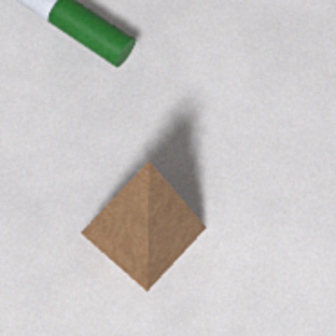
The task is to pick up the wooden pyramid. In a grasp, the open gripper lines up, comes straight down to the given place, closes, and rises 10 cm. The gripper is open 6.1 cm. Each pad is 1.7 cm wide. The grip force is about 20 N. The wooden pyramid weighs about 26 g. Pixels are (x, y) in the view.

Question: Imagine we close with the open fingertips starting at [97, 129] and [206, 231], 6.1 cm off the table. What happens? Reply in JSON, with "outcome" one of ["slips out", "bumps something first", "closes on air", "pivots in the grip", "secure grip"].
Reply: {"outcome": "secure grip"}
